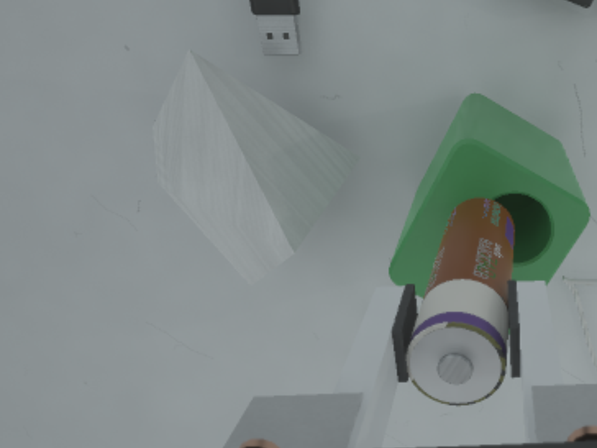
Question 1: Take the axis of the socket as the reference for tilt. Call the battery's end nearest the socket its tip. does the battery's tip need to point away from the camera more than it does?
yes
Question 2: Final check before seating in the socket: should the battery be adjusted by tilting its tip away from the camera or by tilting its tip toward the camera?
It should be adjusted by tilting its tip 1.7° away from the camera.
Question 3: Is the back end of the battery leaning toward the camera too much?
No
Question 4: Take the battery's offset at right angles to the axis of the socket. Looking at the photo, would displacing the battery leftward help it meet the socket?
No
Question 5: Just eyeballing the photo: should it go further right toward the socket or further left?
It should go further right.
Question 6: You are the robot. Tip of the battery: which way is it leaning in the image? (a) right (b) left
a
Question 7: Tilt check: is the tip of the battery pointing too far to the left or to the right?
right
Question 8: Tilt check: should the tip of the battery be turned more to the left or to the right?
left
